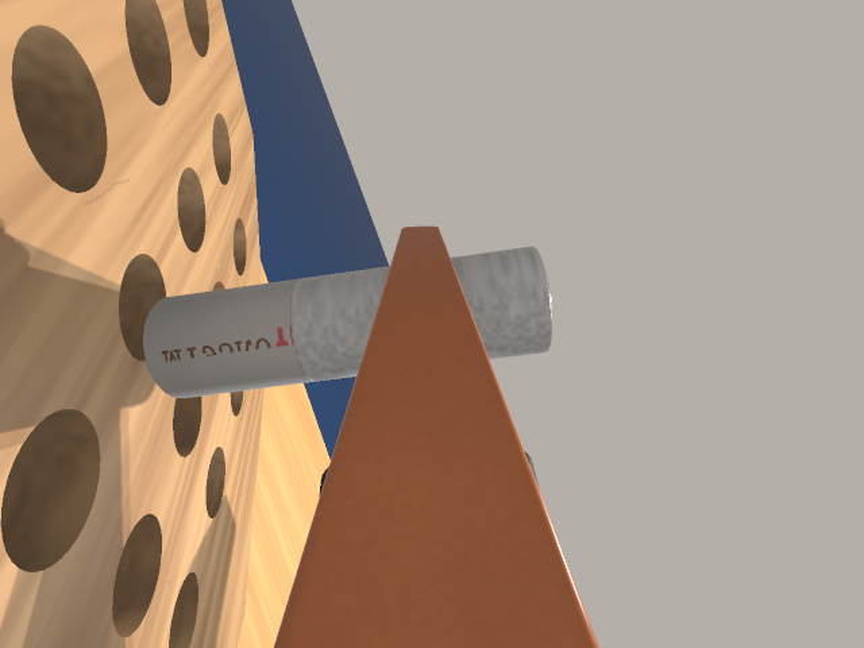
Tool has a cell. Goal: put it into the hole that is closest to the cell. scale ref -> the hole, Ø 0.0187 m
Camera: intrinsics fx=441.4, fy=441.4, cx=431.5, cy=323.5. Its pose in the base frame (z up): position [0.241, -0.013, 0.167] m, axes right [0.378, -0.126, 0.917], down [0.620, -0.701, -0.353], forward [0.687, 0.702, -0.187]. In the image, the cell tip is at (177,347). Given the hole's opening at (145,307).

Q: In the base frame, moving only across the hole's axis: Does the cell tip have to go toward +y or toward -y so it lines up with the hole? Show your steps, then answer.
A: Move toward the bottom of the picture ≈ -7.0 mm, along [0.60, -0.71, -0.36]
Move further from the camera ≈ -1.3 mm, along [0.61, 0.70, -0.36]
y: -7.0 × -0.71 + -1.3 × 0.7 = 4.1 mm
=> +y
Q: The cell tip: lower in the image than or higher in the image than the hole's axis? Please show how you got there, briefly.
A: Tip at (177,347), hole at (145,307)
Gap along the axis ≈ 4.8 mm
Pushed straight in, it lands at (148,347)
Its miss has a component of 39.6 px toward the bottom of the picture
Scale that way ≈ 5.67 px/mm
Offset = 39.6 / 5.67 = 7.0 mm
=> lower
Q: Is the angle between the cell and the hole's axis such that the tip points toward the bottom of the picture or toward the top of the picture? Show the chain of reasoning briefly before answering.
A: Tip at (177,347)
50 mm back along its center line: (453,310)
If it were straight, that would be at (448,348)
The difference has a component of 37.8 px toward the top of the picture
At about 5.33 px/mm, that's 37.8 / 5.33 = 7.1 mm
Its rear end leans asin(7.1 / 50) = 8° that way, so its tip points toward the bottom of the picture
=> down
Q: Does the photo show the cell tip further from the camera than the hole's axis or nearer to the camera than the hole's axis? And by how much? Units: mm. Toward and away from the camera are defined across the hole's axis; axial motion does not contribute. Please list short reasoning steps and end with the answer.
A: Tip at (177,347), hole at (145,307)
Gap along the axis ≈ 4.8 mm
Pushed straight in, it lands at (148,347)
Its miss has a component of 3.3 px further from the camera
Scale that way ≈ 2.5 px/mm
Offset = 3.3 / 2.5 = 1.3 mm
=> further, 1.3 mm
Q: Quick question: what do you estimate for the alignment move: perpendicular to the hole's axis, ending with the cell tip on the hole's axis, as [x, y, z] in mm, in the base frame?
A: [-5.0, 4.0, 3.0]
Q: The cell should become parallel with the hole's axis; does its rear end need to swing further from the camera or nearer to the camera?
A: further
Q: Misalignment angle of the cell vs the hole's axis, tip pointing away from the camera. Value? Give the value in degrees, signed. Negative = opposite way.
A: 14
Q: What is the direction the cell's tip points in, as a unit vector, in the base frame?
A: [-0.26, 0.07, -0.96]
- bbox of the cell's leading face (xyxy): [140, 297, 206, 398]
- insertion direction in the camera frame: [-0.98, -0.02, -0.19]
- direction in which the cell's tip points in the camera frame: [-0.99, 0.13, 0.05]
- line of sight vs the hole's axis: 68°
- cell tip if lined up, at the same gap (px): (175,308)
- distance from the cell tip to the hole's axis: 7.1 mm
